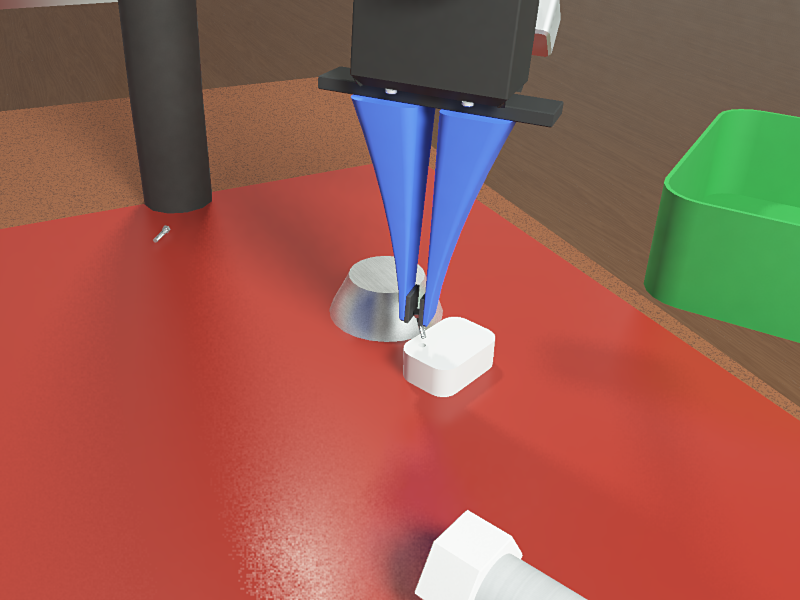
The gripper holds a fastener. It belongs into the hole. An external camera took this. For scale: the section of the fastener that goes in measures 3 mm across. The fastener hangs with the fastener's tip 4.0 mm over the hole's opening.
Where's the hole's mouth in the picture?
(422, 345)
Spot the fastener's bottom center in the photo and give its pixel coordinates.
(423, 337)
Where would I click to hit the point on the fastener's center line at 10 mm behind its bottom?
(420, 323)
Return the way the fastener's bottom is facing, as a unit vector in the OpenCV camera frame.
[0.19, 0.72, 0.67]
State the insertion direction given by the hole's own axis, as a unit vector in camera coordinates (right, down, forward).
[-0.02, 0.86, 0.52]
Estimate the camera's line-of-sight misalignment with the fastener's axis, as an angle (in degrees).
45
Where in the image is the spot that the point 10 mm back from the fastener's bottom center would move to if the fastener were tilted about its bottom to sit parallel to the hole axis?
(424, 320)
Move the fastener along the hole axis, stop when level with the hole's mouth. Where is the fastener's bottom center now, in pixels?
(423, 343)
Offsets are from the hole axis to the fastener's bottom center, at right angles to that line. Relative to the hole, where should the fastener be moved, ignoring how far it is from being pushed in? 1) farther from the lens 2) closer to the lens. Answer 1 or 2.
2
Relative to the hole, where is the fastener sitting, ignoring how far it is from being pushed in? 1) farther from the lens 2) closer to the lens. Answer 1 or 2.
1
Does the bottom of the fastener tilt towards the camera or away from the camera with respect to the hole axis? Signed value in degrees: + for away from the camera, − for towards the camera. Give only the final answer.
13
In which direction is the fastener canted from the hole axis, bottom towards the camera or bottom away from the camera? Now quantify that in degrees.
13 degrees away
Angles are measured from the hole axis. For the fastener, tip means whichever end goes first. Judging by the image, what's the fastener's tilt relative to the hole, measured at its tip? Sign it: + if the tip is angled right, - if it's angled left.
11°
